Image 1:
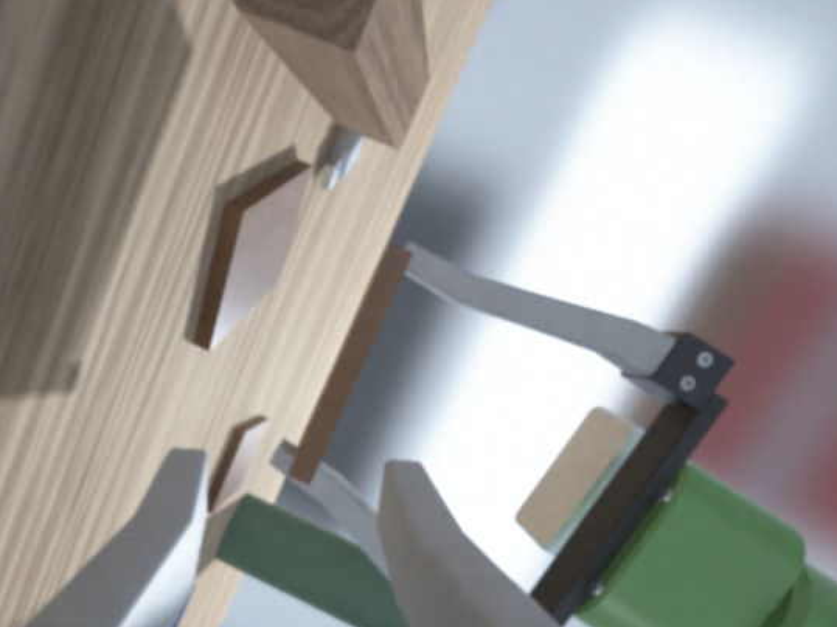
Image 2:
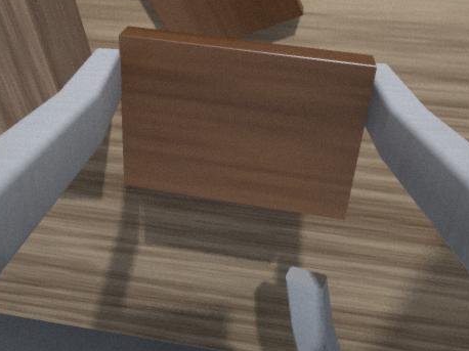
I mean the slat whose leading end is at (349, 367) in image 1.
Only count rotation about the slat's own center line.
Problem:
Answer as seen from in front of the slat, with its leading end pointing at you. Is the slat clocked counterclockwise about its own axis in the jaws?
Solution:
yes
